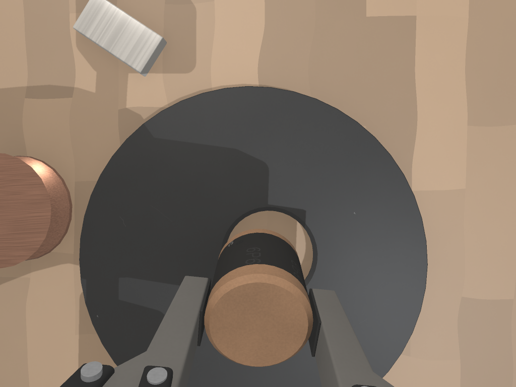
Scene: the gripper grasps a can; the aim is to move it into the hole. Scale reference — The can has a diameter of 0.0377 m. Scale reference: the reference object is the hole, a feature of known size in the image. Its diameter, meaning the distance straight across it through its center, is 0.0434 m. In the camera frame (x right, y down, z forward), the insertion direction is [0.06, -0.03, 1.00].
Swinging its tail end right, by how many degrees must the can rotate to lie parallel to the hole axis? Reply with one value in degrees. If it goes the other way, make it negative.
-3.2
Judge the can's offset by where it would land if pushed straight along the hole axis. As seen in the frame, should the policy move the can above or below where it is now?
Above
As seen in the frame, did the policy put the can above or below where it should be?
Below
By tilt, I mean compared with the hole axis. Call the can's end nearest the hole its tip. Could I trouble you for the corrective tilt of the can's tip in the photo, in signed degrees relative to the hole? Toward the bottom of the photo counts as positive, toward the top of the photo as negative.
+14.5°
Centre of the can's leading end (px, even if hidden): [258, 264]
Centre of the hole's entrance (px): [268, 255]
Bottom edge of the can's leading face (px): [258, 296]
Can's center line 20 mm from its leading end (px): [258, 288]
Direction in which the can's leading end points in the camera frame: [0.00, -0.28, 0.96]
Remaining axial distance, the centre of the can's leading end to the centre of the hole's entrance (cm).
Unclear when looking along the axis: about 0.50 to 2.20 cm. A side view would settle it.
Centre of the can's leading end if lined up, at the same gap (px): [268, 259]
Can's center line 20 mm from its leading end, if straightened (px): [255, 276]
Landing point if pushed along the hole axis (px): [259, 260]
